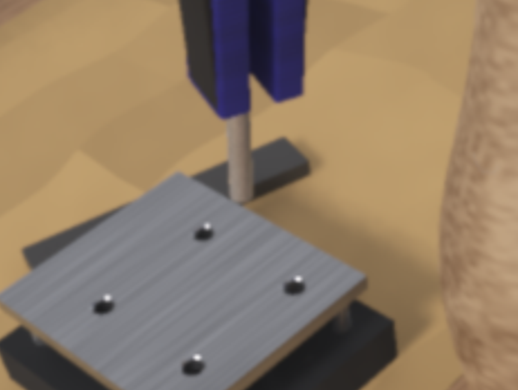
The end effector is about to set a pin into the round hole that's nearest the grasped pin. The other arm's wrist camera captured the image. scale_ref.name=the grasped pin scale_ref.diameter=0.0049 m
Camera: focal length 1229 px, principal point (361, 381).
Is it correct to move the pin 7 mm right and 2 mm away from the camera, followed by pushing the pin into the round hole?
Not yet. Tilt the pin's top 8 deg left and 4 deg away from the camera, pivoting on its leading end. Then make that move, and guide it straight in.
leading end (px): (241, 195)
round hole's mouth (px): (294, 286)
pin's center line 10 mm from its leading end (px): (239, 158)
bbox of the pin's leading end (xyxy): [229, 187, 252, 202]
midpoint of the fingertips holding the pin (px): (245, 86)
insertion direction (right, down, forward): [0.10, 0.67, 0.73]
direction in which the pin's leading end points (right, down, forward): [-0.04, 0.65, 0.76]
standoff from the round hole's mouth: 31 mm
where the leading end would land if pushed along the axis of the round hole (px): (264, 298)
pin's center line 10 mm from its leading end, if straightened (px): (232, 157)
